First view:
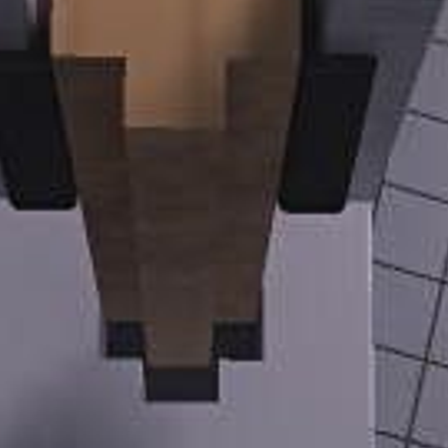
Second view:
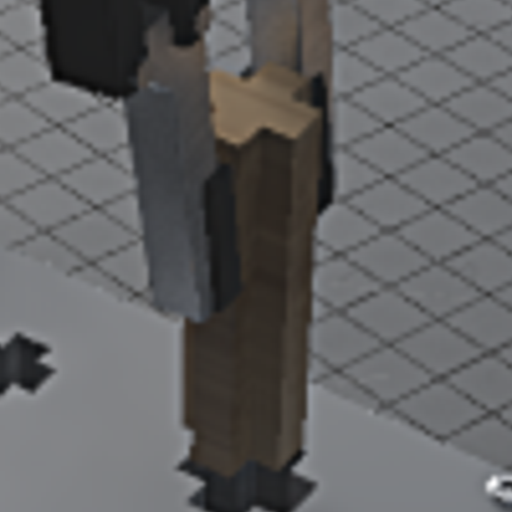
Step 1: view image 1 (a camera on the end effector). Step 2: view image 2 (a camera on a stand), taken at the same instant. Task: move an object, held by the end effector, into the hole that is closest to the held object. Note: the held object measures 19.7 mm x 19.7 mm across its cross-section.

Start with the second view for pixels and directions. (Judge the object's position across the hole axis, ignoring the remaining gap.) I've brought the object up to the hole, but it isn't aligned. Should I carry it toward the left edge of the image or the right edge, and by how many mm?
The right edge, 1.0 mm

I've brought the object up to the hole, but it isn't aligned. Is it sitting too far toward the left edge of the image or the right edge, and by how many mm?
The left edge, 1.0 mm
